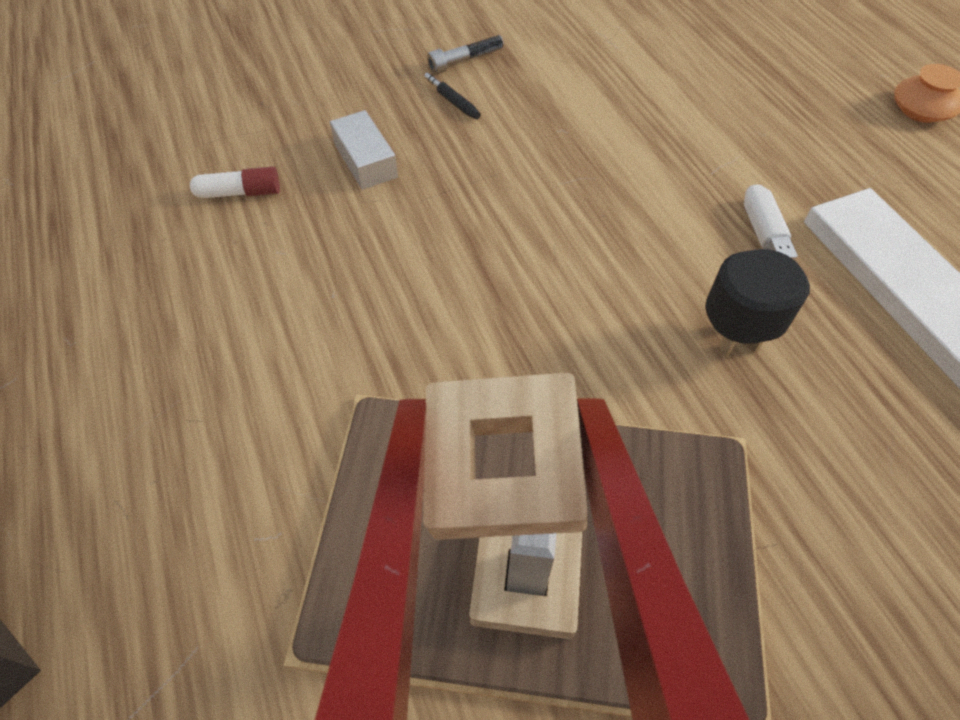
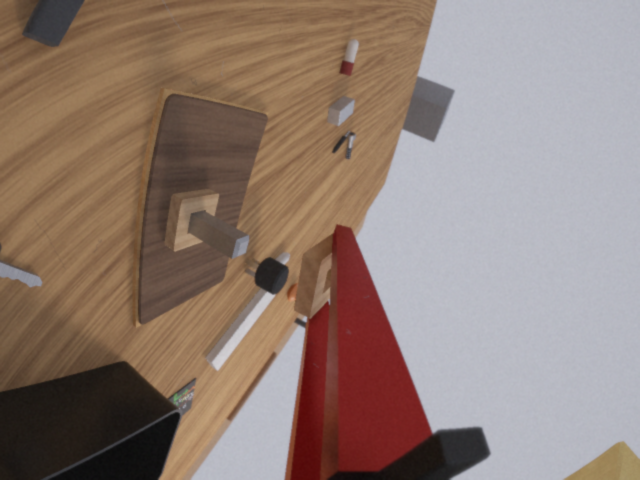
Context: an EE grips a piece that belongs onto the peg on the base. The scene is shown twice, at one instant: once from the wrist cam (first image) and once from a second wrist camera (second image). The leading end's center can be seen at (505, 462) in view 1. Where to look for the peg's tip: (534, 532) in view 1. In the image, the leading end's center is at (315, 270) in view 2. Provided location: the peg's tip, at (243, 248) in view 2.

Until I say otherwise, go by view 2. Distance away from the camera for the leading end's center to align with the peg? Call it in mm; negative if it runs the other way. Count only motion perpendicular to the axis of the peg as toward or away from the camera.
4.6
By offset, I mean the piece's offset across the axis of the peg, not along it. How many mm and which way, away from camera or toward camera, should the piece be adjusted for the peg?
4.6 mm away from the camera.
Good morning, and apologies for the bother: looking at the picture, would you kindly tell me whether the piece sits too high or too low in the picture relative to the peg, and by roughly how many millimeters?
Too high, by 7.9 mm
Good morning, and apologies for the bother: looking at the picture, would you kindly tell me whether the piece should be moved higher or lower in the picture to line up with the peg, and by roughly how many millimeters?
Lower, by 7.9 mm
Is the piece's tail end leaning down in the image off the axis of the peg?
no
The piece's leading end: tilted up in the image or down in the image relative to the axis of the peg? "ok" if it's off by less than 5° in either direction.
ok
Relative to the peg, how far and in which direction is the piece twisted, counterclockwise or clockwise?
It's twisted 8° counterclockwise.
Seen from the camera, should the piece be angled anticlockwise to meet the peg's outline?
No
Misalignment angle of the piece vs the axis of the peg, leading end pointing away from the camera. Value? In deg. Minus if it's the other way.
8
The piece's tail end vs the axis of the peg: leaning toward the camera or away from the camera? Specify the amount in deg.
toward, 8°
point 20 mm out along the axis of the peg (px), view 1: (539, 504)
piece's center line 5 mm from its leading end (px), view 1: (503, 454)
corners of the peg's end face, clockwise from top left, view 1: (521, 516), (550, 519), (548, 548), (518, 544)
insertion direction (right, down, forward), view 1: [0.00, 0.55, 0.83]
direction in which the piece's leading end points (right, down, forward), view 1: [0.12, 0.48, 0.87]
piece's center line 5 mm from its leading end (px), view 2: (323, 273)
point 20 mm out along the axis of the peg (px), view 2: (272, 264)
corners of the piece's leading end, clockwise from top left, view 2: (302, 253), (335, 230), (324, 282), (293, 311)
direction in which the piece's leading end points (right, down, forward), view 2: [-0.86, -0.35, 0.36]
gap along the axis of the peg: 42.5 mm
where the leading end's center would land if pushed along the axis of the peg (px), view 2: (246, 233)
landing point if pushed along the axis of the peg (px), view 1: (501, 529)
